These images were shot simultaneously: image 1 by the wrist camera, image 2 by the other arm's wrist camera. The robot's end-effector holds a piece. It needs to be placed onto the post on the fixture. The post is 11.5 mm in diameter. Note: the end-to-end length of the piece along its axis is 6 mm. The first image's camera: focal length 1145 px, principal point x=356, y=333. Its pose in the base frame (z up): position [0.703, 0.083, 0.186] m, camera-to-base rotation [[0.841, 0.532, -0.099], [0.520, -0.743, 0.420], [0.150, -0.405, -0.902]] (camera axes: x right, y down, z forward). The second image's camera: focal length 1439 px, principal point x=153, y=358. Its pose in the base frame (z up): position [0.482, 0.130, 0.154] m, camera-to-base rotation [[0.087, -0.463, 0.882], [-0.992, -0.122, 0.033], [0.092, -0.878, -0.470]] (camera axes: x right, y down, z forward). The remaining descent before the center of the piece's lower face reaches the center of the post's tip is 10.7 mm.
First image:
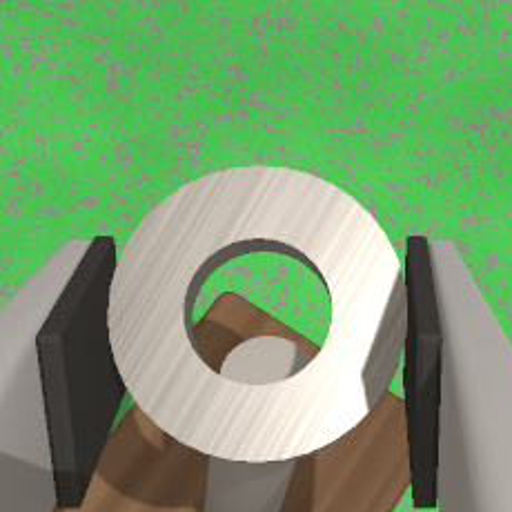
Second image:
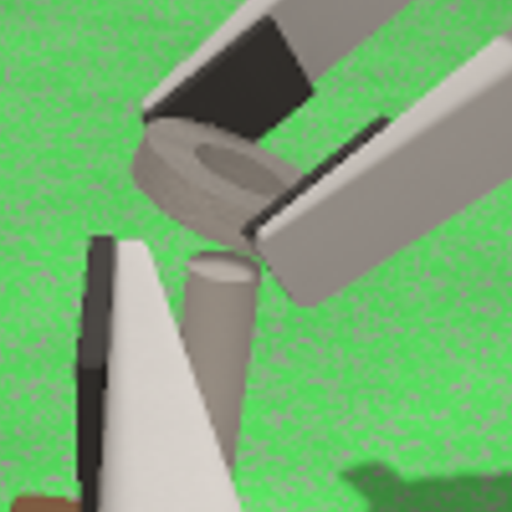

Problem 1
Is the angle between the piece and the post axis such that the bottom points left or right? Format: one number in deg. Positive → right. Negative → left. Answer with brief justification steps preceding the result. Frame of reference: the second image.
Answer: Bottom at x=223, y=206
10 mm back along its center line: x=251, y=147
If it were straight, that would be at x=231, y=142
The difference has a component of 21.2 px right
At about 6.9 px/mm, that's 21.2 / 6.9 = 3.1 mm
Its upper end leans asin(3.1 / 10) = 18° that way, so its bottom points left
Answer: -18
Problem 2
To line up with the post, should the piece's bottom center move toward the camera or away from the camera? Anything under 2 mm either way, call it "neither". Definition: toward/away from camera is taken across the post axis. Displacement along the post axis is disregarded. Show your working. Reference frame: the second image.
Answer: The second image: bottom at x=223, y=206, post at x=225, y=265
The first image: bottom at x=262, y=320, post at x=269, y=382
Let g be the gap along the axis, d the offset away from the second image's camera, and s the offset to the right in the second image
s ≈ -1.4 mm
In the second image it looks 8.6 mm out along the axis: 0.91 g + 0.41 d = 8.6
In the first image it looks -2.1 mm across the axis (right is positive): 0.93 d - 0.38 s = -2.1
Solving: g = 10.7 mm, d = -2.8 mm
Answer: away
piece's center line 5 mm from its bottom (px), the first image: x=258, y=313
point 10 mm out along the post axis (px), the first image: x=277, y=347
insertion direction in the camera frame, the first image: [-0.15, 0.40, 0.90]
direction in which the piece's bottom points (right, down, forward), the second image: [-0.39, 0.81, 0.44]
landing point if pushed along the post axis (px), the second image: x=214, y=272
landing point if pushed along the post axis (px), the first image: x=255, y=359
